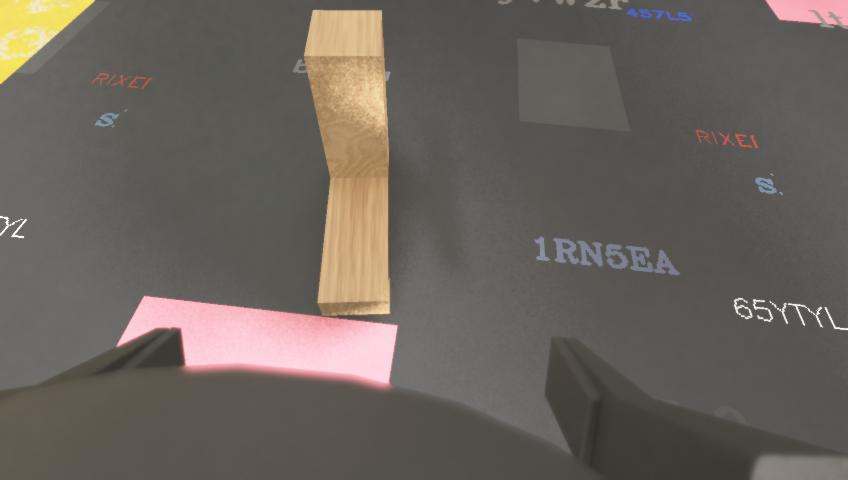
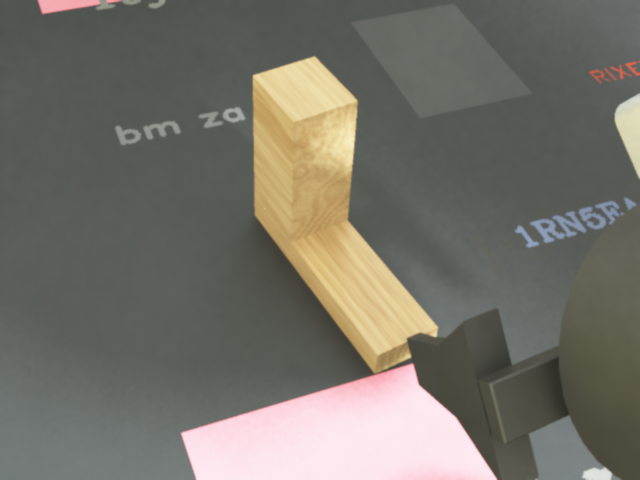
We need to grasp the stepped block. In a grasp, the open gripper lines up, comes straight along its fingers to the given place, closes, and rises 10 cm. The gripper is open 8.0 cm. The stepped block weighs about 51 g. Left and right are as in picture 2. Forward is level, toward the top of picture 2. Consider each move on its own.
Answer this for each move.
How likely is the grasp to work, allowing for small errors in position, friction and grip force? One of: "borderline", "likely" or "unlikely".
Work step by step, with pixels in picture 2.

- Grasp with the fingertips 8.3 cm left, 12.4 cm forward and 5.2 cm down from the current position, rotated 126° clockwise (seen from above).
Open fingertips: [259, 229] and [293, 109]
Their height above the table: 1.6 cm
Way in: clear.
The fingers overlap it by 1.4 cm from their tips.
They only catch its edge, so the first finger pushes it aside.
Answer: unlikely

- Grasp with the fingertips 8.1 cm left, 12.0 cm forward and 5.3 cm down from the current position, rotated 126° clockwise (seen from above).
Open fingertips: [264, 236] and [297, 115]
Their height above the table: 1.5 cm
Way in: clear.
The fingers overlap it by 1.8 cm from their tips.
They only catch its edge, so the first finger pushes it aside.
Answer: unlikely

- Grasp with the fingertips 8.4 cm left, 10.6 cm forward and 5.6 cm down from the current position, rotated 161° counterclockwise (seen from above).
Open fingertips: [180, 205] and [367, 193]
Their height above the table: 1.2 cm
Way in: clear.
The fingers overlap it by 2.4 cm from their tips.
Width at the pads: 3.2 cm
Once gripped, the pads press on it about 15° from head-on.
Weight: about 51 g
Center of mass: [316, 193]
The pads can hold that.
Answer: likely
